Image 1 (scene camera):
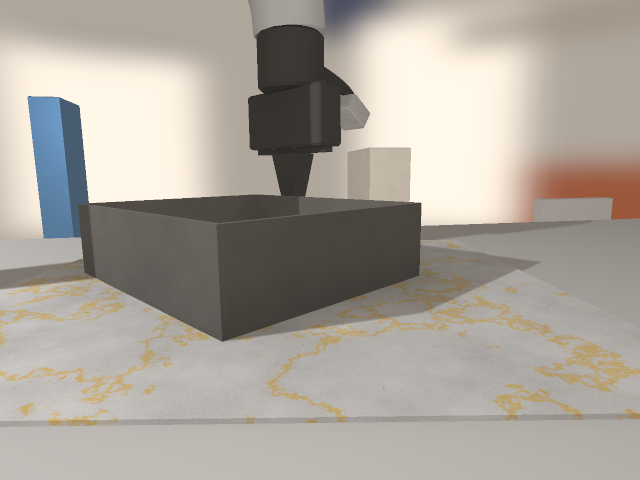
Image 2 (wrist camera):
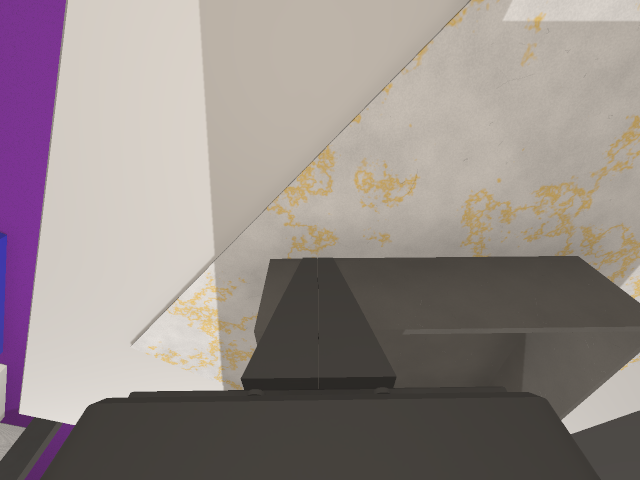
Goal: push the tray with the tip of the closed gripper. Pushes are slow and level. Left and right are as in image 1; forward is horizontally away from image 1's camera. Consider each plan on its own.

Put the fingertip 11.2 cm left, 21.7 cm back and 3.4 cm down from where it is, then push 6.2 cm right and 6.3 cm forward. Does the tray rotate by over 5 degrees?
No

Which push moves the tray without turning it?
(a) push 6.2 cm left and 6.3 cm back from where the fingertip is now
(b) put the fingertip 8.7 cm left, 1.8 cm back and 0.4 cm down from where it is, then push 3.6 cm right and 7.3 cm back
(b)

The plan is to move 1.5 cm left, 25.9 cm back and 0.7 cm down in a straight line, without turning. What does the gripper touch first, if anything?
The tray

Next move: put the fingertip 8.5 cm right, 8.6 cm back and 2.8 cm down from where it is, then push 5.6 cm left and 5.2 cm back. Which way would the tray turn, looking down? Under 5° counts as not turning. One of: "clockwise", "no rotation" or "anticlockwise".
clockwise

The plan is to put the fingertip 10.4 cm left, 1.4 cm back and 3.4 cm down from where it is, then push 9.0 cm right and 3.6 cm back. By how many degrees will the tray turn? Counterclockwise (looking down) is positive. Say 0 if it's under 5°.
-23

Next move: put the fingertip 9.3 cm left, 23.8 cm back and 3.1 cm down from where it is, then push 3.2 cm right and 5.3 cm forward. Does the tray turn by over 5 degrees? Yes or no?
No
